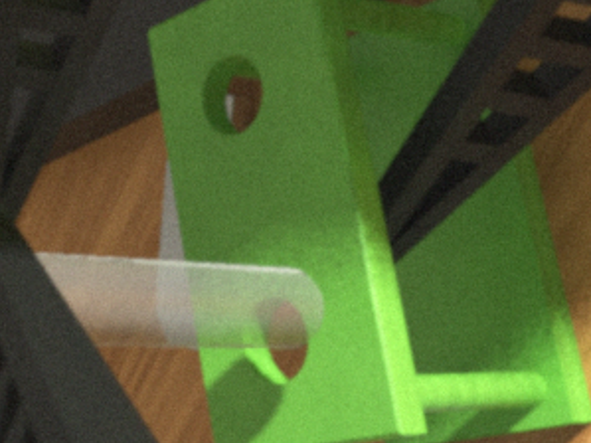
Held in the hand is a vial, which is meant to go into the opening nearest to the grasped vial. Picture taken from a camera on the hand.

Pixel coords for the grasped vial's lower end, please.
(294, 308)
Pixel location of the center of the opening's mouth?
(274, 340)
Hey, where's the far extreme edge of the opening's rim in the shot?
(243, 340)
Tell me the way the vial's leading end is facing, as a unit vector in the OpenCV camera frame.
[0.82, 0.10, 0.57]
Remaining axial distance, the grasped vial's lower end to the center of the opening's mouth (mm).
7.7 mm
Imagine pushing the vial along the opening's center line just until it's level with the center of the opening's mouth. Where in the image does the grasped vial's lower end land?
(334, 308)
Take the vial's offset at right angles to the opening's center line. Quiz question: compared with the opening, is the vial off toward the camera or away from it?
Toward it
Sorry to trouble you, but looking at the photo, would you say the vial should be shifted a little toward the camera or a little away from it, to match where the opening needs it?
away
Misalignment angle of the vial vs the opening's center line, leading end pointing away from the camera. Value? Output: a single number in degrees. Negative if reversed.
0.9
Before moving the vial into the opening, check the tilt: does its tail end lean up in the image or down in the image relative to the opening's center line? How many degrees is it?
up, 1.3°
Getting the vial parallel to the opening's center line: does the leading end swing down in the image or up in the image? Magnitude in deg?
up, 1.3°
